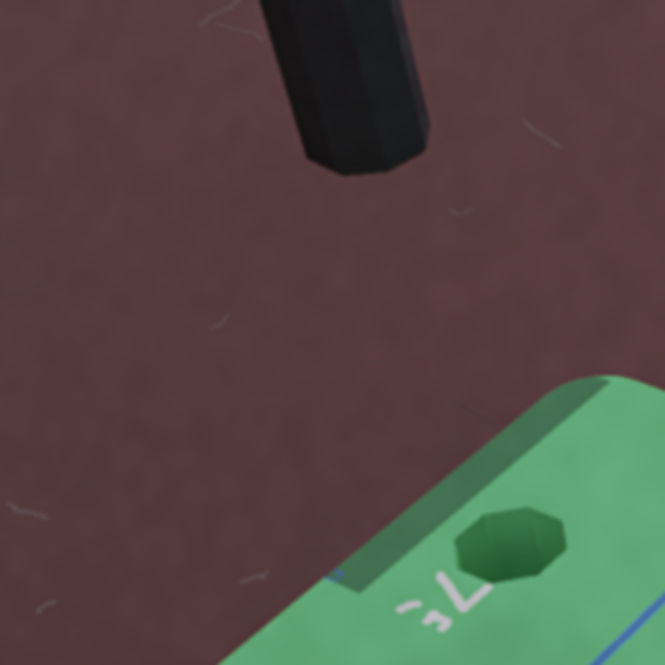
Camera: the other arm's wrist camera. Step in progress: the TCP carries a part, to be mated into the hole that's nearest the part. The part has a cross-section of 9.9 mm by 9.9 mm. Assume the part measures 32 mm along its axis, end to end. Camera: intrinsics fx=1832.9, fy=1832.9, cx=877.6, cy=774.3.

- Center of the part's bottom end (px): (370, 147)
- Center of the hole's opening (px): (510, 544)
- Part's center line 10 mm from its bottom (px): (339, 31)
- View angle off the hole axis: 51°
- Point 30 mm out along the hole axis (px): (445, 292)
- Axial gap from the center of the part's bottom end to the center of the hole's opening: 46.2 mm
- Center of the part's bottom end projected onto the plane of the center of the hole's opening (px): (484, 566)
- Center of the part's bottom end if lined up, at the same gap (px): (403, 126)
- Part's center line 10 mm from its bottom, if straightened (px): (339, 31)
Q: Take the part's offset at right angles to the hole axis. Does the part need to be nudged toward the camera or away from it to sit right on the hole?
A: Away from it
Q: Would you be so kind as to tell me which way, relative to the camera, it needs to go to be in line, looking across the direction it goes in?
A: Away from the camera
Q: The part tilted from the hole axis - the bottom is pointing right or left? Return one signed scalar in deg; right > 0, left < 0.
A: 0
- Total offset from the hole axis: 4.0 mm
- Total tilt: 0°
